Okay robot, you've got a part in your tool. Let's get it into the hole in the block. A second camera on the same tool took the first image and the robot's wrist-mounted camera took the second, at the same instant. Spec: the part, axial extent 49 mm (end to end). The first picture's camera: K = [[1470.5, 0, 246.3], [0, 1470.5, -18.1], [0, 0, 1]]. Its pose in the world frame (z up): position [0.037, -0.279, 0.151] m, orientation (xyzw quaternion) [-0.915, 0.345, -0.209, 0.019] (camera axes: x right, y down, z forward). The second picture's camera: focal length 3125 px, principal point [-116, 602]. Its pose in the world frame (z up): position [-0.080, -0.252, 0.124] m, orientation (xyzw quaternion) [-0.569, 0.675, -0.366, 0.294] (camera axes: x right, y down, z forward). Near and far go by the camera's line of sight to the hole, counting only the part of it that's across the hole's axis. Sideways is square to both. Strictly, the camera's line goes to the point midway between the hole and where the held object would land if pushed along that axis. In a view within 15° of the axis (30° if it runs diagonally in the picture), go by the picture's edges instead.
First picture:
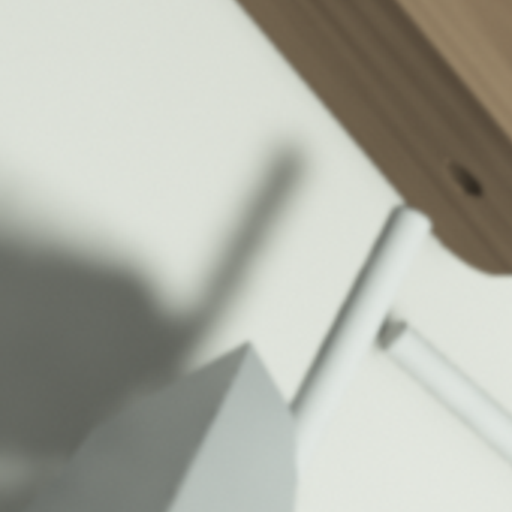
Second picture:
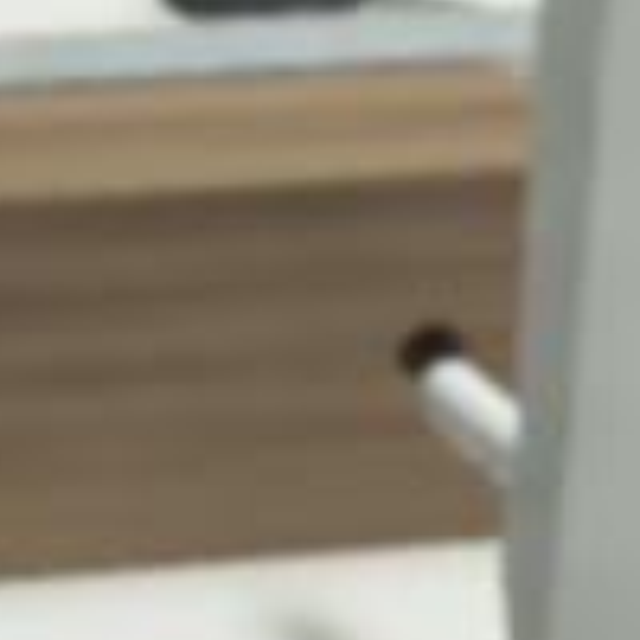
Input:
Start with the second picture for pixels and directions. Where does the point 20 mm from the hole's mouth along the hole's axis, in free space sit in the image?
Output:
[532, 506]
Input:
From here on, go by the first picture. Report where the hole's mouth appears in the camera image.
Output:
[463, 180]
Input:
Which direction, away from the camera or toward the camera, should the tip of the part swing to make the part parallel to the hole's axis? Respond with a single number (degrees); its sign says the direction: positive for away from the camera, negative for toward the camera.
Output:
5.5
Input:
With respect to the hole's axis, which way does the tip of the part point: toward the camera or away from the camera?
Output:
toward
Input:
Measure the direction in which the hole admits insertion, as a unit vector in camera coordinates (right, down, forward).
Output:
[0.67, -0.62, 0.40]
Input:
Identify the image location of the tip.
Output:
[412, 214]
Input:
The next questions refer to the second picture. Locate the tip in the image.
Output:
[440, 389]
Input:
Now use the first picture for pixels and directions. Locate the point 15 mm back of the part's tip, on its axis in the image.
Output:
[343, 347]
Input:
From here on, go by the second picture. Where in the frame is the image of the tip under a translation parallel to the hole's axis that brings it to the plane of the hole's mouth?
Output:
[405, 335]
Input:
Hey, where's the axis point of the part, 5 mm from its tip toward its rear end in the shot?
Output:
[483, 425]
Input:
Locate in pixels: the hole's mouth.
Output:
[431, 354]
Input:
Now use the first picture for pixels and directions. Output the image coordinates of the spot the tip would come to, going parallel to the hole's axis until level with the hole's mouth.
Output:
[459, 163]
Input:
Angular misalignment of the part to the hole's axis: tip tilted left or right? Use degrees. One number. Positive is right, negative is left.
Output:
-14.5
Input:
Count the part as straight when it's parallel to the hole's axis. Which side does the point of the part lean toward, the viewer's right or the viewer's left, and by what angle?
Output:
The viewer's left, 14.5°
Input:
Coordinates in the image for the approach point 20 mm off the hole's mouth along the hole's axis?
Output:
[337, 318]
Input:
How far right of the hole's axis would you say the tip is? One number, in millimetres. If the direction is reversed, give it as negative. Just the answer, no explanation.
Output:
-1.5
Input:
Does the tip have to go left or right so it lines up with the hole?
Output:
right
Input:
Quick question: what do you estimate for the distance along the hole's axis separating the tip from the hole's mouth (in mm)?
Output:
7.6
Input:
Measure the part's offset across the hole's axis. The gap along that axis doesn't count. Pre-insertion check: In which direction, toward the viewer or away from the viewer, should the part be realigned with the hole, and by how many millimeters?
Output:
Away from the viewer, 2.3 mm
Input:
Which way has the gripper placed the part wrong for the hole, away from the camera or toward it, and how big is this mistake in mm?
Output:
Toward the camera, 2.3 mm.
